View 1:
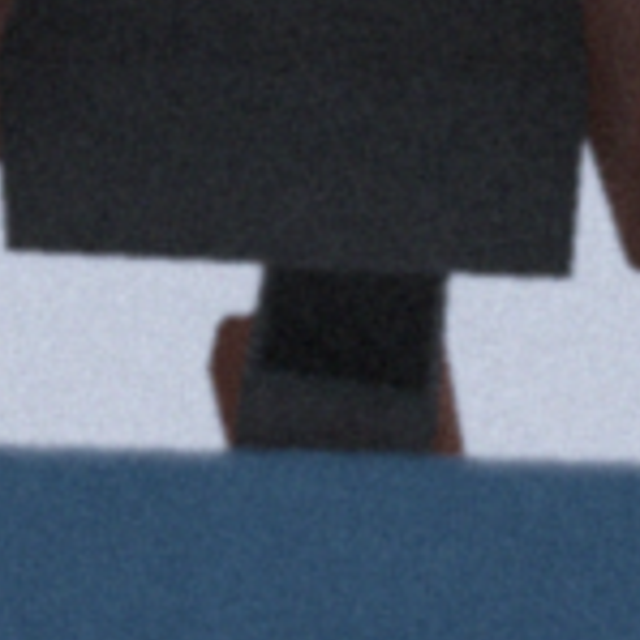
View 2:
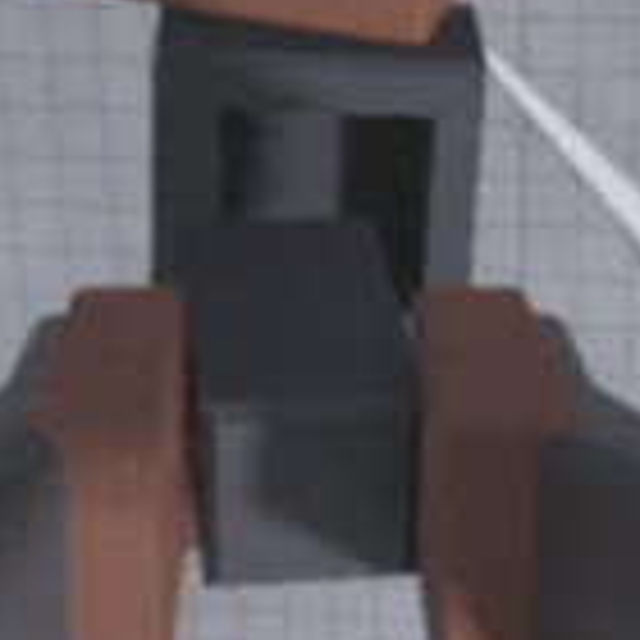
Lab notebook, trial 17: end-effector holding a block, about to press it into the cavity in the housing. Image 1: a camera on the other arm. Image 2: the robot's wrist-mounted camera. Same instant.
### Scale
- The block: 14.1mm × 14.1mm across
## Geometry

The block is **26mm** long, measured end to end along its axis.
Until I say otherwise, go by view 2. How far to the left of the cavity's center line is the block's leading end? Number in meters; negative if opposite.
0.0038
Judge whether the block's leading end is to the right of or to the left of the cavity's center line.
Left
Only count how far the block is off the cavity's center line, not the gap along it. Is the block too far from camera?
Yes
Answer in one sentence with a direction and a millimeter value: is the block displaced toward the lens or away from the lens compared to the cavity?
It is displaced 2.2 mm away from the lens.
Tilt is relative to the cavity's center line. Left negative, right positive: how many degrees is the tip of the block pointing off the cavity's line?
-6°
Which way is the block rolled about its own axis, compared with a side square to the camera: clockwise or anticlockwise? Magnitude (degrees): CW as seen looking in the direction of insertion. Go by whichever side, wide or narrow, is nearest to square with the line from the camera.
Clockwise, 10°
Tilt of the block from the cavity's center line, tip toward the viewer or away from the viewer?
Toward
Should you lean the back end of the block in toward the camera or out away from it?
toward
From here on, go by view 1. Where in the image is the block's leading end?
(350, 317)
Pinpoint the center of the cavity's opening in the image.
(390, 162)
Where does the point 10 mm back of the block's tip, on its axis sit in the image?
(335, 410)
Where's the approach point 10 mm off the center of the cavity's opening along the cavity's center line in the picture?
(385, 273)
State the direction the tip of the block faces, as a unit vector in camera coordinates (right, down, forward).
[0.10, -0.82, -0.57]
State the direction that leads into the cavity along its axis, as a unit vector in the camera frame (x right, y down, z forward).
[0.01, -0.88, -0.47]
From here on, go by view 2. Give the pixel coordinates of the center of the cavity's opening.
(323, 213)
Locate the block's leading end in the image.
(272, 299)
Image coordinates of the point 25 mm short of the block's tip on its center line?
(311, 492)
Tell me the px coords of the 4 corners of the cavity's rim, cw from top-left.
(219, 108), (436, 116), (422, 314), (214, 307)
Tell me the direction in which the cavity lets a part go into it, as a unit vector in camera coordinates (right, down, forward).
[0.00, -0.44, 0.90]
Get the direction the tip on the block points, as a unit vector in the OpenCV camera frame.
[-0.11, -0.53, 0.84]
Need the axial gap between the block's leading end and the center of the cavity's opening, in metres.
0.0113 m
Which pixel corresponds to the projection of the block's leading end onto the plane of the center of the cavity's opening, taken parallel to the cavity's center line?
(273, 241)
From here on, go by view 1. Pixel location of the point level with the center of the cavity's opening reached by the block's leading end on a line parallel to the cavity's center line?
(354, 191)
